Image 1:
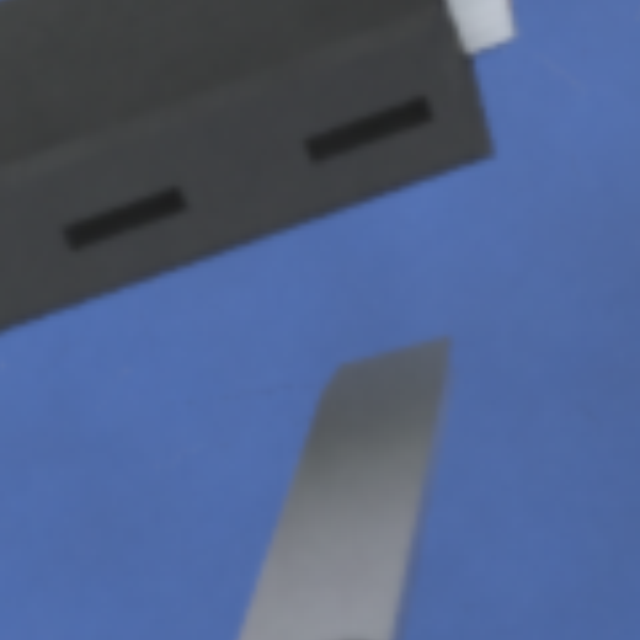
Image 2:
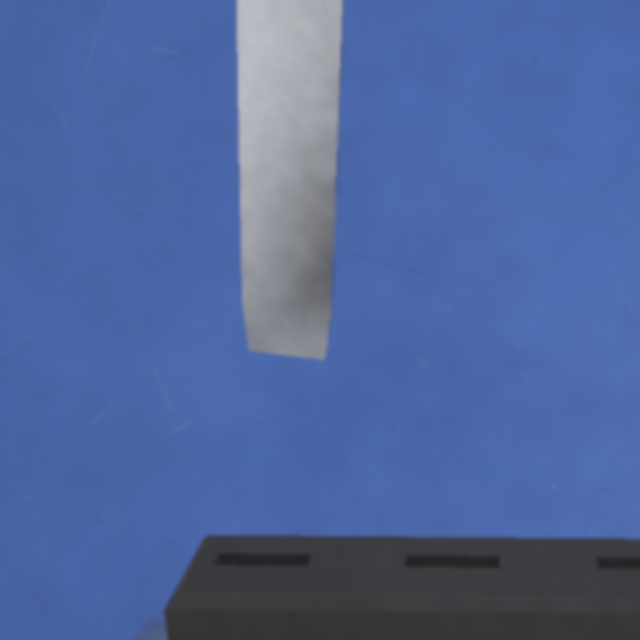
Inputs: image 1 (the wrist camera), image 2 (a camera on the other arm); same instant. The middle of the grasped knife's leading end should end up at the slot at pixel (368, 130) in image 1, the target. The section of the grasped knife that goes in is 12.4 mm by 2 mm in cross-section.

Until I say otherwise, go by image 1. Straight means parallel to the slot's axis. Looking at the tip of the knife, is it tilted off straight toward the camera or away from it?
Away
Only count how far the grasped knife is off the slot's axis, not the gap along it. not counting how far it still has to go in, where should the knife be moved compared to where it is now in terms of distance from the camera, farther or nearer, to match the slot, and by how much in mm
nearer, 12.5 mm
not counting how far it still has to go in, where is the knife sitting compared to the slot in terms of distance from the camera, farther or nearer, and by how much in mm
farther, 12.5 mm
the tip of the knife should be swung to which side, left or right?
left
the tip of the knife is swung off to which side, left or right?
right
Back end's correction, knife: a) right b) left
a
